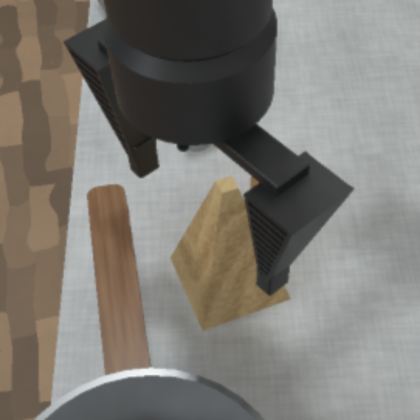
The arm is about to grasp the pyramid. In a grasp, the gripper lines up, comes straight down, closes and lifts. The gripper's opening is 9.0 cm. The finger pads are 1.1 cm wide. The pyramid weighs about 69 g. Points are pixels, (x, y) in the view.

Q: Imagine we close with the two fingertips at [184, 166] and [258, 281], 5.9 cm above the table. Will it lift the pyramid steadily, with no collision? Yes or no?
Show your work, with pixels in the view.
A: Way in: clear.
The fingers overlap it by 2.7 cm from their tips.
Width at the pads: 2.4 cm
Once gripped, the pads press on it about 15° from head-on.
Weight: about 69 g
Center of mass: [228, 254], 0.5 cm horizontally from the middle of where it's gripped
The pads can hold that.
Answer: Yes
